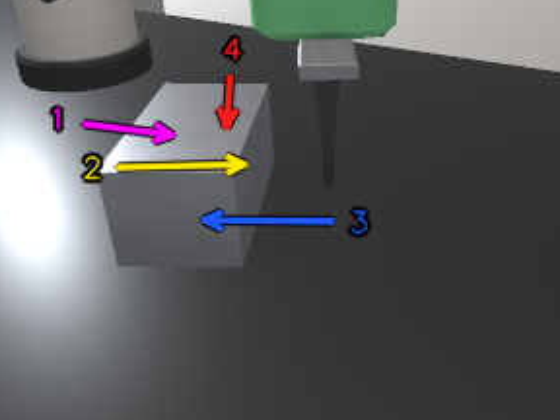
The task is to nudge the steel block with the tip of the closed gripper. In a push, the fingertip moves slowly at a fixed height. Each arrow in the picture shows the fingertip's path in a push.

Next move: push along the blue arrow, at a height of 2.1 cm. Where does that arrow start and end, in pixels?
From (331, 221) to (204, 220)

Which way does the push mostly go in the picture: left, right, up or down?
left

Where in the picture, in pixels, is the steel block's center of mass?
(200, 166)

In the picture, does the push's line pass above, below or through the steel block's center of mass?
Below it

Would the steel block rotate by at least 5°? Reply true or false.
true
